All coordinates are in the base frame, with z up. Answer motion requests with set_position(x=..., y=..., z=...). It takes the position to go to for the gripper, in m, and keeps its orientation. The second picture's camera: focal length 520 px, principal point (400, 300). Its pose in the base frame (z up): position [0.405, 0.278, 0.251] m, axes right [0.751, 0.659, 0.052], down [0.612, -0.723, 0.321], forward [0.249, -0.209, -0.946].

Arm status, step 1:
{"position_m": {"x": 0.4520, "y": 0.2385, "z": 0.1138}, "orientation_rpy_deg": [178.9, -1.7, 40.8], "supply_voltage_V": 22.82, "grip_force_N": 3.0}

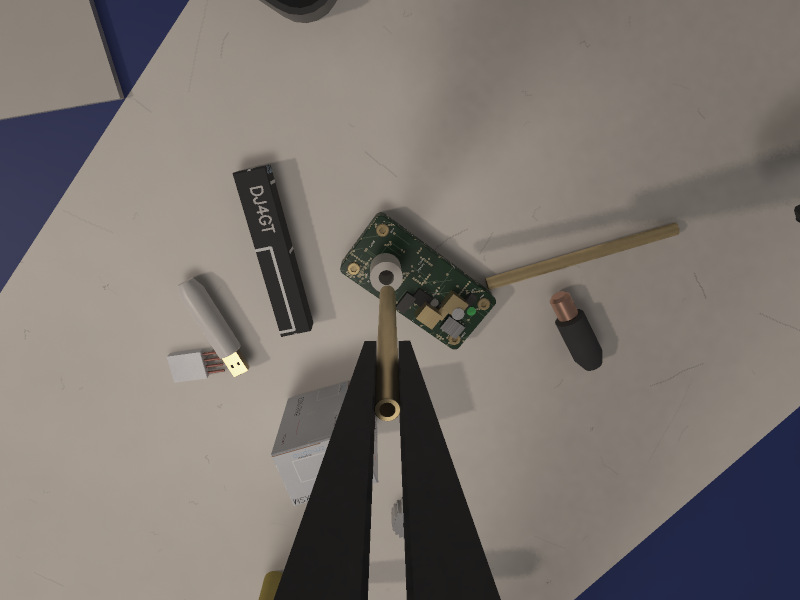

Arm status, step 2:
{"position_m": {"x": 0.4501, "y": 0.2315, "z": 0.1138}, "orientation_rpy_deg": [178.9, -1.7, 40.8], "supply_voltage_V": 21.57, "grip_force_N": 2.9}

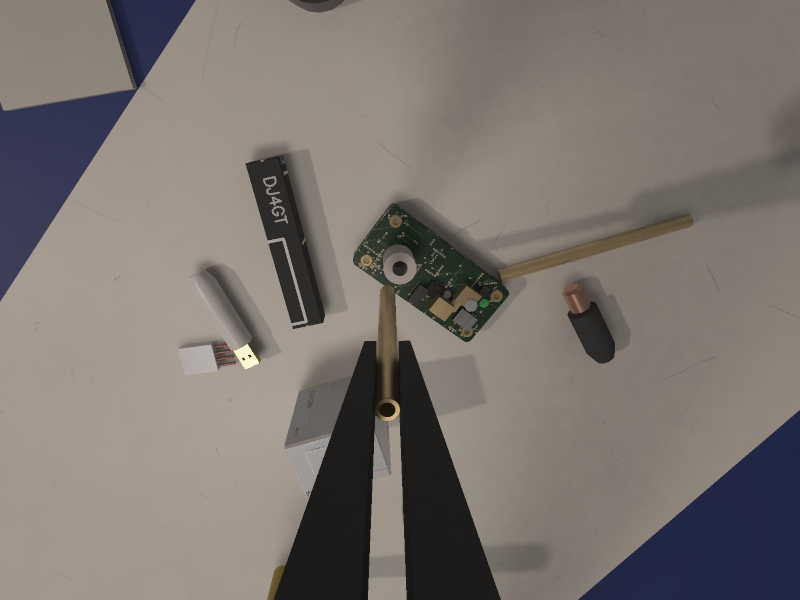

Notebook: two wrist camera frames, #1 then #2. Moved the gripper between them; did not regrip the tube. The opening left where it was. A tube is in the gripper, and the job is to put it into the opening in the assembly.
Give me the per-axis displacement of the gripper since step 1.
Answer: {"x": -0.0019, "y": -0.0070, "z": 0.0000}
